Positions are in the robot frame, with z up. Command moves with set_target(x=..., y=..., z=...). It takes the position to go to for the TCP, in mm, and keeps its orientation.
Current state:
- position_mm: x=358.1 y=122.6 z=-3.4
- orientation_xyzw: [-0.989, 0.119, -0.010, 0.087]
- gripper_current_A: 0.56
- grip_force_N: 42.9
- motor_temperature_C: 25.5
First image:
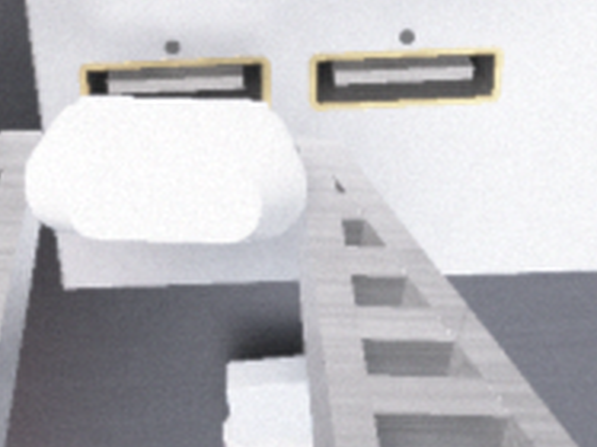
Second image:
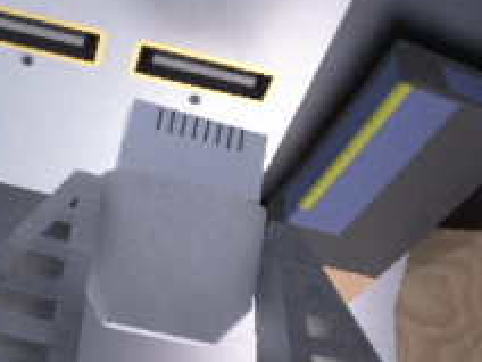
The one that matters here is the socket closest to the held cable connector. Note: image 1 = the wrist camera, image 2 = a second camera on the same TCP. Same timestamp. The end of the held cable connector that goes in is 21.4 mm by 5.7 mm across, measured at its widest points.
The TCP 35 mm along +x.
set_target(x=393.1, y=122.6, z=-3.4)
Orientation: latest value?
[-0.989, 0.119, -0.010, 0.087]
